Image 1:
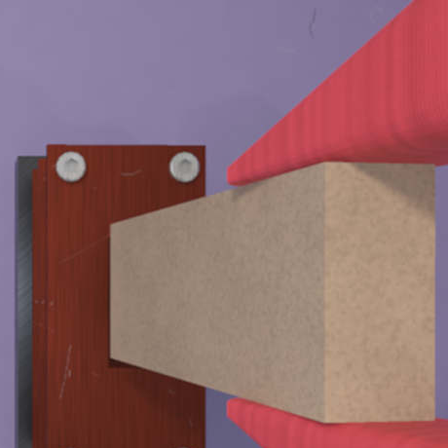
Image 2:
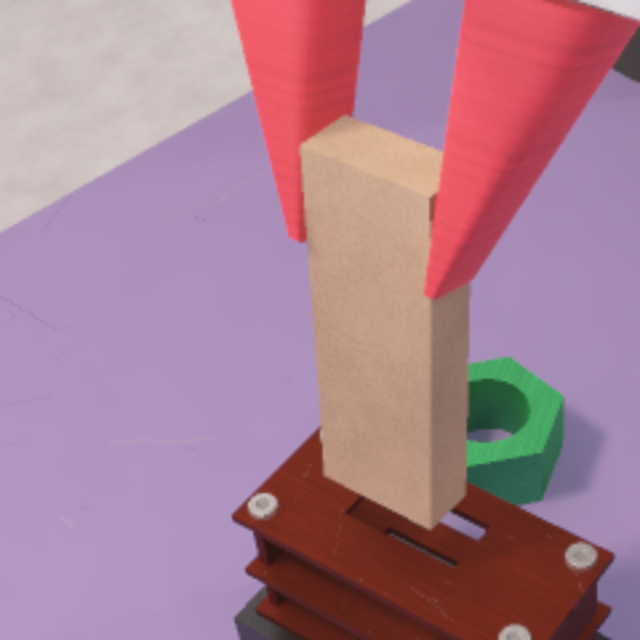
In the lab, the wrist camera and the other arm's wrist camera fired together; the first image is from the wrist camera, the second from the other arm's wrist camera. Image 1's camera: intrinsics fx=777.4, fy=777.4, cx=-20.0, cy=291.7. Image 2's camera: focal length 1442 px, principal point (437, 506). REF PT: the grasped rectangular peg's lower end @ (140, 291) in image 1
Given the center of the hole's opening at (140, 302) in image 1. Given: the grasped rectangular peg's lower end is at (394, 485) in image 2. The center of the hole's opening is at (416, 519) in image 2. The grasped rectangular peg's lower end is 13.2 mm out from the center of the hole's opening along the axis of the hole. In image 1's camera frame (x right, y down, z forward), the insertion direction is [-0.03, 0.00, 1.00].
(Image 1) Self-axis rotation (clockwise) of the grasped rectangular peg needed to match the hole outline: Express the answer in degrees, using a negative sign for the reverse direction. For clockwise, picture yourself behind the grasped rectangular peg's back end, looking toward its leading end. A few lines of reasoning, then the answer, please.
Across its leading end, its midline runs from (140, 357) to (140, 224)
Matched to the hole, that would run from (140, 357) to (140, 224)
So it's rolled about 0°
=> 0
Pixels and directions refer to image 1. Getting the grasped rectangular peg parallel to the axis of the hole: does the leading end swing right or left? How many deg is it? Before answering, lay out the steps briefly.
Leading end at (140, 291)
50 mm back along its center line: (243, 291)
If it were straight, that would be at (214, 290)
The difference has a component of 30.2 px right
At about 6.35 px/mm, that's 30.2 / 6.35 = 4.8 mm
Its back end leans asin(4.8 / 50) = 6° that way, so its leading end points left
=> 6° right
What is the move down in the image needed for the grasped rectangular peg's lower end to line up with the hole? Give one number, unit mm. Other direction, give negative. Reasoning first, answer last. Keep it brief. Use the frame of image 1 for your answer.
Leading end at (140, 291), hole at (140, 302)
Gap along the axis ≈ 13.2 mm
Pushed straight in, it lands at (127, 291)
Its miss has a component of 11.7 px up in the image
Scale that way ≈ 4.21 px/mm
Offset = 11.7 / 4.21 = 2.8 mm
=> 2.8
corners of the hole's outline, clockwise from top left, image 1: (108, 237), (171, 237), (171, 367), (108, 367)
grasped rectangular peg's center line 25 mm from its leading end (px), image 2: (392, 400)
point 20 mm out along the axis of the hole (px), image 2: (410, 460)
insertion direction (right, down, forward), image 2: [0.06, 0.65, 0.76]
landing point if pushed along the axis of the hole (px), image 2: (399, 523)
